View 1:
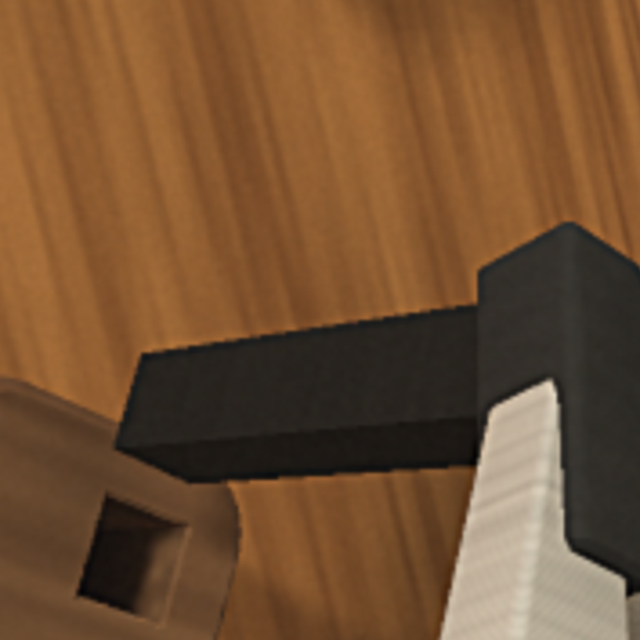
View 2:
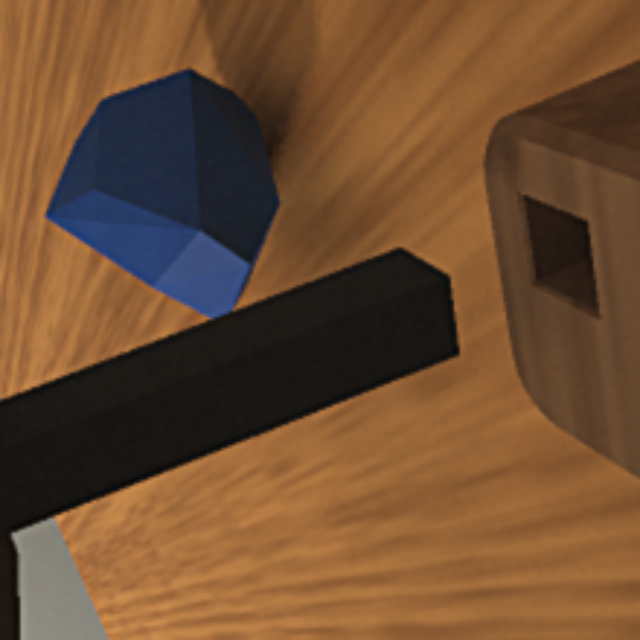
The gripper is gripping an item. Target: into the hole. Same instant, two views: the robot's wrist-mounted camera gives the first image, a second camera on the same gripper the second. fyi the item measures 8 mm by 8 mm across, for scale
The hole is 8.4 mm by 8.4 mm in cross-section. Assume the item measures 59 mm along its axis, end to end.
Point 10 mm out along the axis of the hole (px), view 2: (451, 300)
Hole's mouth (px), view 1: (135, 560)
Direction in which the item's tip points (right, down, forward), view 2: [0.93, -0.35, 0.14]
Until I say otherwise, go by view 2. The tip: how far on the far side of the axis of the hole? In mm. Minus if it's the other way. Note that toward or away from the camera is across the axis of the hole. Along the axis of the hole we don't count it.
11.1
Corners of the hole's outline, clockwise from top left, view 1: (108, 494), (188, 527), (162, 624), (79, 595)
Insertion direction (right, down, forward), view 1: [-0.72, 0.09, 0.69]
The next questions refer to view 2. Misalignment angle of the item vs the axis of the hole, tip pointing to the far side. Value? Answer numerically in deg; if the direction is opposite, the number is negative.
0.4
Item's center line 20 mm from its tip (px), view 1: (338, 401)
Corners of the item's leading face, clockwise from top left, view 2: (400, 246), (449, 275), (460, 355), (411, 322)
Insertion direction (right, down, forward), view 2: [0.91, -0.38, 0.14]
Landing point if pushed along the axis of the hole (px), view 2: (494, 271)
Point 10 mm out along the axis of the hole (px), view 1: (209, 559)
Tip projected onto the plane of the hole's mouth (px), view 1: (118, 424)
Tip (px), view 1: (165, 419)
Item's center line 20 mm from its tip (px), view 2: (227, 379)
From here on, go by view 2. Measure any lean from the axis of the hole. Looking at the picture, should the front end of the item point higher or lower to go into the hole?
higher
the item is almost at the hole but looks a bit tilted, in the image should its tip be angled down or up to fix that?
its tip should be angled up.
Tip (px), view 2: (430, 300)
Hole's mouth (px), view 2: (557, 254)
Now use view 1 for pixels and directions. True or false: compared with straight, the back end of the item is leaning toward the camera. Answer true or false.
false
